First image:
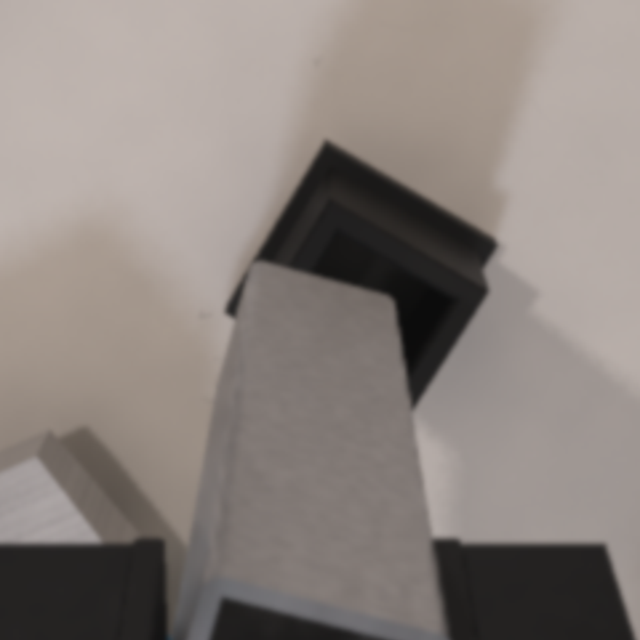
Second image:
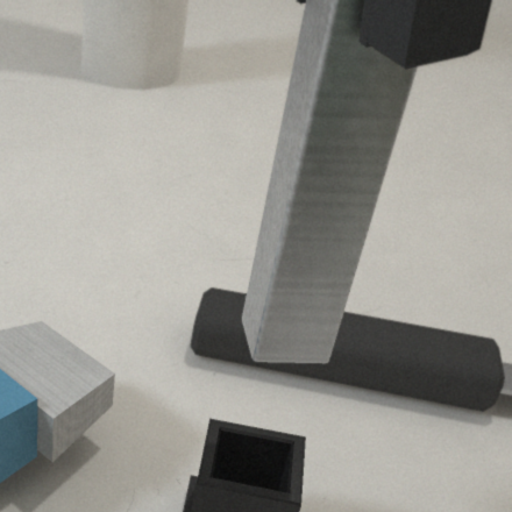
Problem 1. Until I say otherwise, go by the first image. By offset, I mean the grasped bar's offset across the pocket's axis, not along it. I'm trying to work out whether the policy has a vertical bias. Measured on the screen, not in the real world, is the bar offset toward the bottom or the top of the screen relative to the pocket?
Top

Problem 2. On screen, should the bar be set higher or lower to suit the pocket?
lower

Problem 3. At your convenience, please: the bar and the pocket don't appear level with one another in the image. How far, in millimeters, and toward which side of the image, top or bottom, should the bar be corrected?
Toward the bottom, 5 mm

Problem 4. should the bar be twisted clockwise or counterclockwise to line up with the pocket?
clockwise

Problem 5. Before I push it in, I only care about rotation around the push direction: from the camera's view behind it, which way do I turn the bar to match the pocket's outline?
Clockwise

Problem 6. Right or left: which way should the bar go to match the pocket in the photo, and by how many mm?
Right, 6 mm

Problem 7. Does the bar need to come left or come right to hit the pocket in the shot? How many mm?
Right, 6 mm
